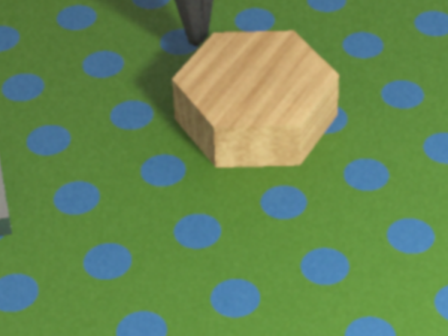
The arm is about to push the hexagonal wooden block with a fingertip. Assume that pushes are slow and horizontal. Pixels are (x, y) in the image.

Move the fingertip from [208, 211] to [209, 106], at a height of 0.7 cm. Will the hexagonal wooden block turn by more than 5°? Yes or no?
Yes
